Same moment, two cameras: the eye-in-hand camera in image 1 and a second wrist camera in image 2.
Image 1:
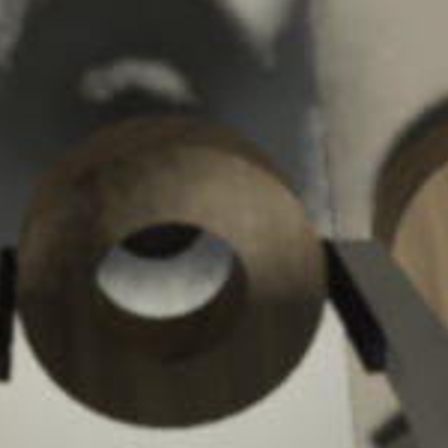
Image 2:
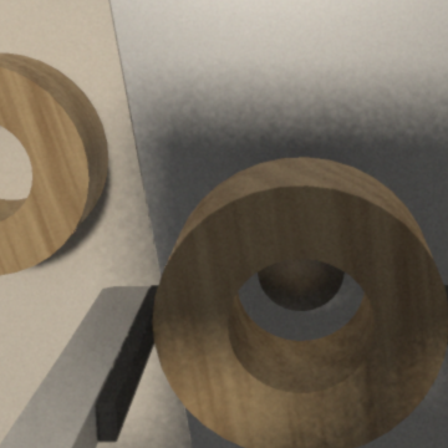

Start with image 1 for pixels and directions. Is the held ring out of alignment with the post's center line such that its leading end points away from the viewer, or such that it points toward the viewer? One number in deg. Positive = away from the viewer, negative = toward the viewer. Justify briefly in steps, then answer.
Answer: If it were straight, the held ring would be seen about 25° from end-on
It's seen about 24° from end-on
Its back end leans 25 - 24 = 1° toward the viewer, so its leading end points away from the viewer
Answer: 1
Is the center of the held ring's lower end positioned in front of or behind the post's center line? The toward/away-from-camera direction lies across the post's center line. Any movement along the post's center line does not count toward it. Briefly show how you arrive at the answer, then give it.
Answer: Image 1: leading end at [161, 251], post at [156, 214]
Image 2: leading end at [301, 282], post at [300, 270]
Let g be the gap along the axis, d the offset away from image 1's camera, and s the offset to the right in image 1
s ≈ -0.4 mm
In image 1 it looks 4.8 mm out along the axis: 0.39 g + 0.92 d = 4.8
In image 2 it looks 1.6 mm out along the axis: 0.43 g - 0.88 d + 0.19 s = 1.6
Solving: g = 7.8 mm, d = 1.9 mm
Answer: Behind
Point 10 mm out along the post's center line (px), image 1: [163, 244]
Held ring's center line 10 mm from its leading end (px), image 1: [169, 284]
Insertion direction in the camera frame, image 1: [0.00, -0.28, 0.96]
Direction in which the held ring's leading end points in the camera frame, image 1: [0.00, -0.28, 0.96]
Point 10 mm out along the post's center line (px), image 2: [300, 302]
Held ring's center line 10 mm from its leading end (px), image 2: [301, 317]
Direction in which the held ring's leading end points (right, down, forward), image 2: [0.00, -0.19, 0.98]
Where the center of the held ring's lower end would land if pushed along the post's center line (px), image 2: [301, 259]
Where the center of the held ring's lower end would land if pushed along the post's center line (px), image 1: [156, 227]
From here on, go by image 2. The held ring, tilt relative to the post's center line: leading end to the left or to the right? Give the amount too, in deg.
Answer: 0°
